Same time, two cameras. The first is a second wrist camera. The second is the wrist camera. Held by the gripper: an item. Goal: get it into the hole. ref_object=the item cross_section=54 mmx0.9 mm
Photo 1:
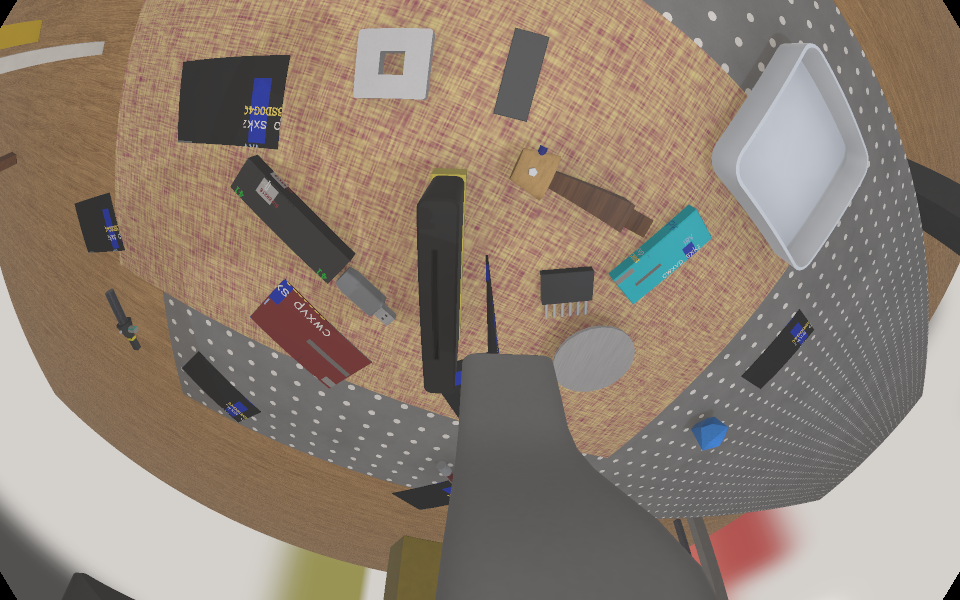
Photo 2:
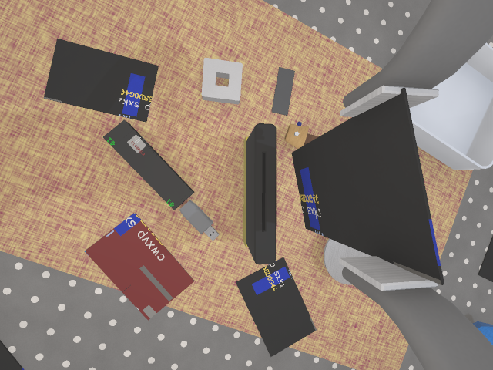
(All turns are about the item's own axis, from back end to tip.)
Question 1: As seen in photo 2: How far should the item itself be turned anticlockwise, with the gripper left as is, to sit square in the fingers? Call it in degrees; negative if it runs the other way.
-10
